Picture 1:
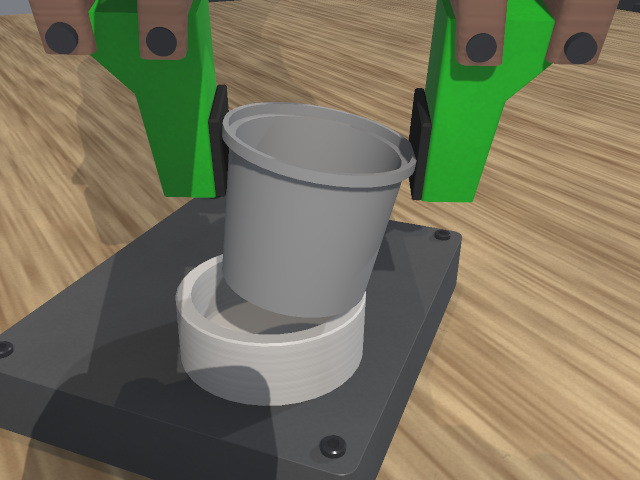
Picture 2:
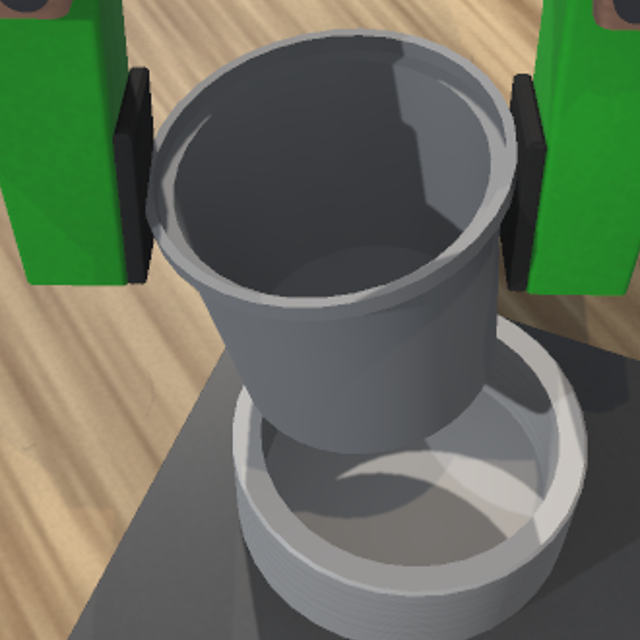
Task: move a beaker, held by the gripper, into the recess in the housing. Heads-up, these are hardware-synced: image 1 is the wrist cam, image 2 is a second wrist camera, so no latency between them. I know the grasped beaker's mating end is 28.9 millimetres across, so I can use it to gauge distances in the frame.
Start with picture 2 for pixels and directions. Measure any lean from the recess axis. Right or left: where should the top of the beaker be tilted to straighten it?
right

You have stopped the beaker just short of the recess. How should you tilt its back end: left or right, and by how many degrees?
Right, 9°

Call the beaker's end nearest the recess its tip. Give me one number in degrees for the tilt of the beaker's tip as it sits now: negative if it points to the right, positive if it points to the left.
-9°

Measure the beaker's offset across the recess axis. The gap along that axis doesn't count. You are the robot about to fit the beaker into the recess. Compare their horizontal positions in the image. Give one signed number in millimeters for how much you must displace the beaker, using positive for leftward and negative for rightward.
-5.7 mm

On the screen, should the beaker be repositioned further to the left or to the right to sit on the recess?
It should be repositioned further to the right.

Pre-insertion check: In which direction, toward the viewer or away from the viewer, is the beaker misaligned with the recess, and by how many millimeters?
Away from the viewer, 6.3 mm
